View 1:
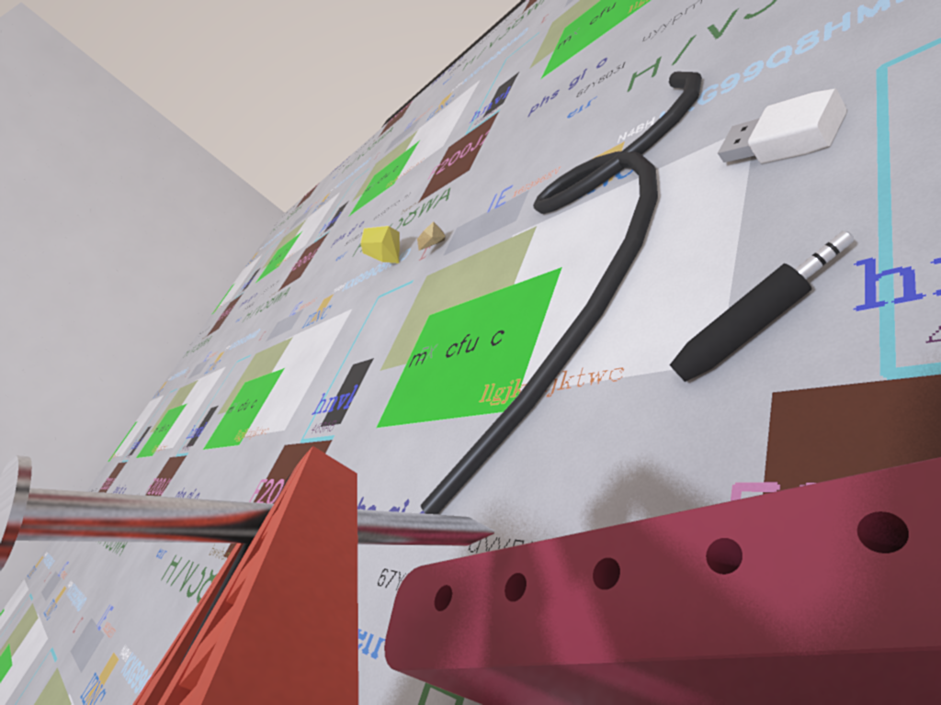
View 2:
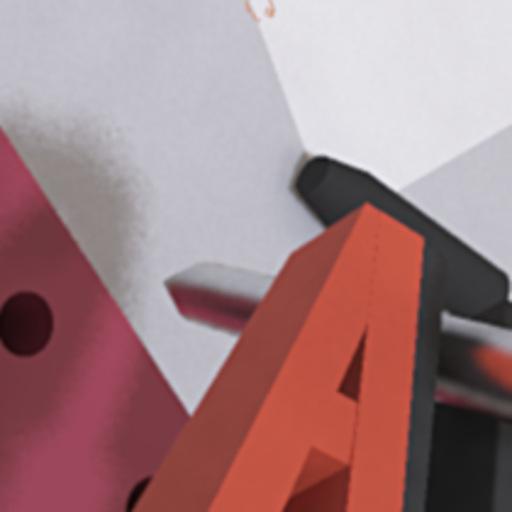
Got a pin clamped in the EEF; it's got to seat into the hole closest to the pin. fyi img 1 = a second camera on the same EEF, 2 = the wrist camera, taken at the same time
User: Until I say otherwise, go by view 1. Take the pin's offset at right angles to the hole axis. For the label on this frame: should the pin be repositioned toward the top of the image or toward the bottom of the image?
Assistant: Bottom
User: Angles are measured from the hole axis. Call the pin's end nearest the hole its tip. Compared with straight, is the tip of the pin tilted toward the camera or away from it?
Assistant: The tip is tilted 13° away from the camera.
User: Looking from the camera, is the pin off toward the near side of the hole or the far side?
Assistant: Far side
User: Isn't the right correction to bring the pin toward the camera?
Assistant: Yes
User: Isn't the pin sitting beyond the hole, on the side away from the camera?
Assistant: Yes
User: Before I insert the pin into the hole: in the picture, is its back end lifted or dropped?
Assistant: Dropped
